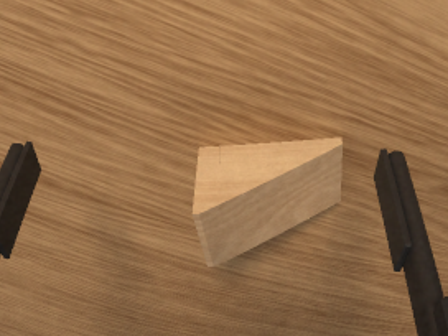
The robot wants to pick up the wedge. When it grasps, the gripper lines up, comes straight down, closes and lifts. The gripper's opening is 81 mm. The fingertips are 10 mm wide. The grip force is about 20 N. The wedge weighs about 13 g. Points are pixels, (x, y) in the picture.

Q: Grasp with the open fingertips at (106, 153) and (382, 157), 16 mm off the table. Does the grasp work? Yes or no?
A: No
